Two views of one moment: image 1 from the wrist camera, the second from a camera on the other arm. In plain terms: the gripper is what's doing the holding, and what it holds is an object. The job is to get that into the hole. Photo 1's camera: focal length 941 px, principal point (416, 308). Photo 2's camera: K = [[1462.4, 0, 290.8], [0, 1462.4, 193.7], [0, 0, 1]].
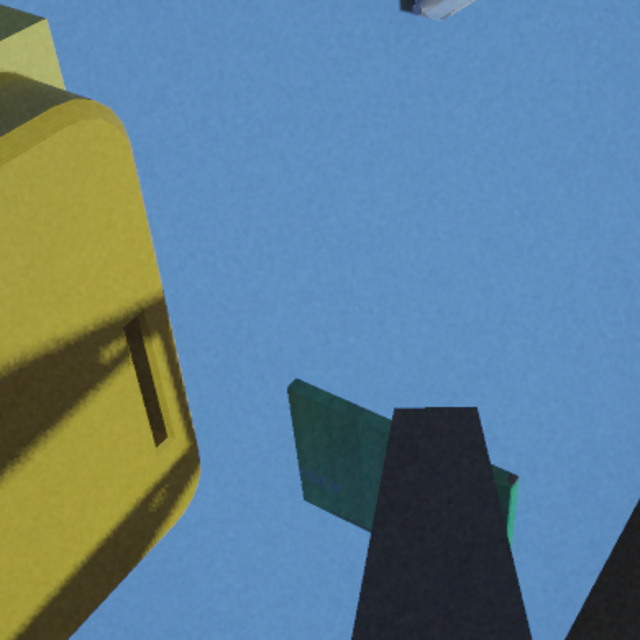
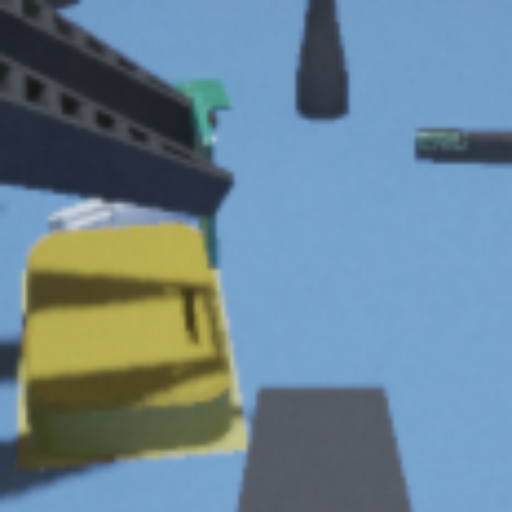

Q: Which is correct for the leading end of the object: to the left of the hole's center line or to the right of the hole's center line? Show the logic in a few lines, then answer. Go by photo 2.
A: Leading end at (207, 242), hole at (190, 314)
Gap along the axis ≈ 21.9 mm
Pushed straight in, it lands at (209, 321)
Its miss has a component of 19.6 px to the right
Scale that way ≈ 4.23 px/mm
Offset = 19.6 / 4.23 = 4.6 mm
So: Right
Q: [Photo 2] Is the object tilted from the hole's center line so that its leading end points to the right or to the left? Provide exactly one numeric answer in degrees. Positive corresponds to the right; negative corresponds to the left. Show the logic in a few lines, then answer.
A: Leading end at (207, 242)
30 mm back along its center line: (203, 125)
If it were straight, that would be at (203, 125)
The difference has a component of 0.0 px to the left
At about 4.59 px/mm, that's 0.0 / 4.59 = 0.0 mm
Its tail end leans asin(0.0 / 30) = 0° that way
So: 0
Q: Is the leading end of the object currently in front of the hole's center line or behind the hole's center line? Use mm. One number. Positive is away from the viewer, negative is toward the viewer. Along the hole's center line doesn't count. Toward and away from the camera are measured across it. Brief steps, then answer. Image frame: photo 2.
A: Photo 2: leading end at (207, 242), hole at (190, 314)
Photo 1: leading end at (299, 441), hole at (150, 387)
Let g be the gap along the axis, d the offset away from photo 2's camera, and s the offset to the right in photo 2
s ≈ 4.6 mm
In photo 2 it looks 16.3 mm out along the axis: 0.82 g + 0.57 d = 16.3
In photo 1 it looks 21.0 mm out along the axis: 0.83 g - 0.45 d + 0.33 s = 21.0
Solving: g = 21.9 mm, d = -2.9 mm
So: -2.9
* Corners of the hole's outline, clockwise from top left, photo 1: (127, 328), (141, 317), (171, 438), (159, 450)
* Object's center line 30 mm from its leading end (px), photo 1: (495, 534)
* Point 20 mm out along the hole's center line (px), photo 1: (266, 442)
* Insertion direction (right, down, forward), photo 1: [-0.87, -0.33, 0.37]
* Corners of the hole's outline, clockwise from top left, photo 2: (180, 286), (191, 286), (199, 344), (188, 345)
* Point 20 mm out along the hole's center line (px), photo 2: (187, 243)
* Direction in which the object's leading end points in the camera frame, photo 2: [0.00, 0.87, 0.50]
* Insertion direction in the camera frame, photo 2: [0.00, 0.87, 0.50]
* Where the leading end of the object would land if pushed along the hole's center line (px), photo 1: (175, 383)
